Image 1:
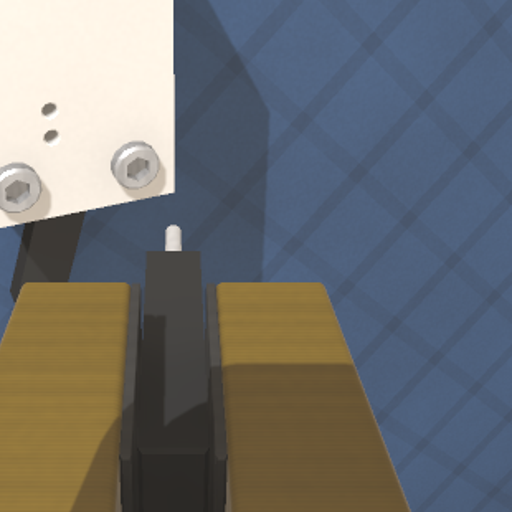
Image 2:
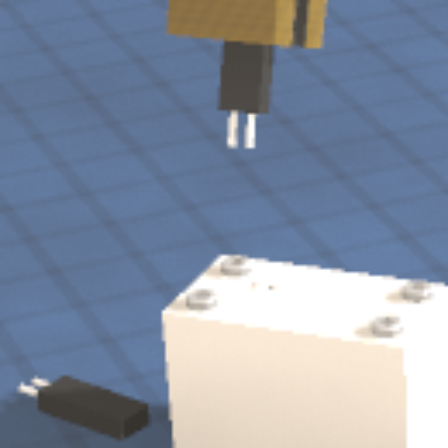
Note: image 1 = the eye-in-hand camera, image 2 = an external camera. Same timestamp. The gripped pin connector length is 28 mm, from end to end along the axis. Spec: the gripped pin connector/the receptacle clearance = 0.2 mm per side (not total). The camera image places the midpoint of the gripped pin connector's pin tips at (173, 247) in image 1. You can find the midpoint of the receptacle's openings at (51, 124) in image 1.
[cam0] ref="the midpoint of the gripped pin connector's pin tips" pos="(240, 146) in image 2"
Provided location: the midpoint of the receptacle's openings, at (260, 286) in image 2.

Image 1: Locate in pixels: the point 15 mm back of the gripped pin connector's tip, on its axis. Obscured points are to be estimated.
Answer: (173, 356)
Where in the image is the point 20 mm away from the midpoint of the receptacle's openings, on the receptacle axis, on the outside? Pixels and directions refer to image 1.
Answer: (102, 205)
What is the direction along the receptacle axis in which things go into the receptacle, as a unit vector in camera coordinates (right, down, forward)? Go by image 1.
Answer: [-0.37, -0.41, 0.83]
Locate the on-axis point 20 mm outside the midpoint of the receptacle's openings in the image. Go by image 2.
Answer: (253, 186)
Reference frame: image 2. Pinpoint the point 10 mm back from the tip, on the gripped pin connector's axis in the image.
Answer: (245, 90)
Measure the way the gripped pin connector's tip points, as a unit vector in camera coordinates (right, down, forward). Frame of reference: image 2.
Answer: [-0.10, 0.99, 0.14]
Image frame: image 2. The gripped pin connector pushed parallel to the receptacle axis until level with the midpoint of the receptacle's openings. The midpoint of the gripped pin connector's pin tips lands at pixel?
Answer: (250, 294)
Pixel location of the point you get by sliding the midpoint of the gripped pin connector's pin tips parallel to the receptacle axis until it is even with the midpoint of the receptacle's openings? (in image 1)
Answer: (82, 120)
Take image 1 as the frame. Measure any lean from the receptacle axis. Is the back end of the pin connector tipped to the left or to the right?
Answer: left
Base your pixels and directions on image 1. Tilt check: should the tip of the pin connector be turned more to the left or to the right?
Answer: left
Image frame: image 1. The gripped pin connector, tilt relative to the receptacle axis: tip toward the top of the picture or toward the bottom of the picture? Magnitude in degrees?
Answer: 1° up
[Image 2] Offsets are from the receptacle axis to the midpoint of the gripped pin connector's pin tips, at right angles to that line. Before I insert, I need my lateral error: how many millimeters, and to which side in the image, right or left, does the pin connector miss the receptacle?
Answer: 2 mm, left
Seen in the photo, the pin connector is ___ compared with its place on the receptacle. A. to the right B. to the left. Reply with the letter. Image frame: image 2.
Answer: B
